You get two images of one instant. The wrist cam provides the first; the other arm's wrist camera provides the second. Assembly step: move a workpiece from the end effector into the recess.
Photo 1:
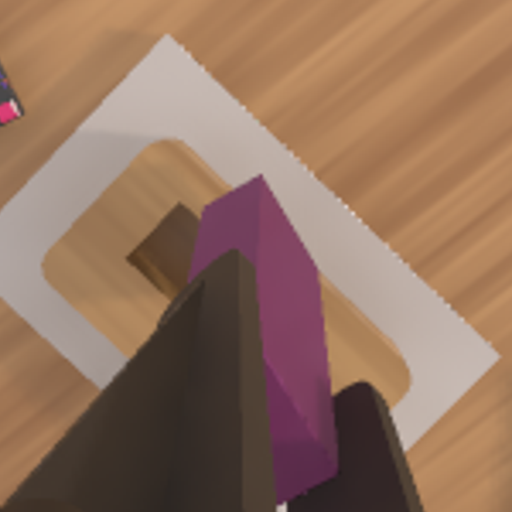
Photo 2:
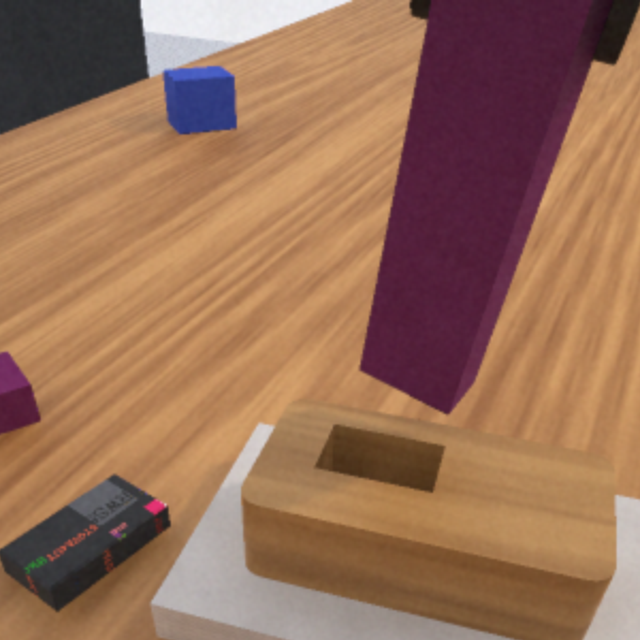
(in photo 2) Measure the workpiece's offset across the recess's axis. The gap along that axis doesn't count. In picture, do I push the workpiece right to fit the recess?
No
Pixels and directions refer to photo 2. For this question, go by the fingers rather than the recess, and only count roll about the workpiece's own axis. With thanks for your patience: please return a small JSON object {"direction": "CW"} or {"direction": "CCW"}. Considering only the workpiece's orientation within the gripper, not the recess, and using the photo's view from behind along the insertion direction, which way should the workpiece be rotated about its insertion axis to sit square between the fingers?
{"direction": "CCW"}
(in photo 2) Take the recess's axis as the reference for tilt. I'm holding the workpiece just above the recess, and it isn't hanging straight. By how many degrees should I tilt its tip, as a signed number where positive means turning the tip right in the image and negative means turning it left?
6°
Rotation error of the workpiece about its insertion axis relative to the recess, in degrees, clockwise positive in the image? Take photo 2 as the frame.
+16
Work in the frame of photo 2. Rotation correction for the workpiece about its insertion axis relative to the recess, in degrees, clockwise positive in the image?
-16
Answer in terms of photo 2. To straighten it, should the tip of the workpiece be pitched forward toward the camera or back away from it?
The tip should be pitched forward toward the camera.
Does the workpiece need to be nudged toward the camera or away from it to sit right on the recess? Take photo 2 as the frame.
Toward it
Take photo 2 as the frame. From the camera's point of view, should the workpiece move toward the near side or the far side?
Toward the near side.
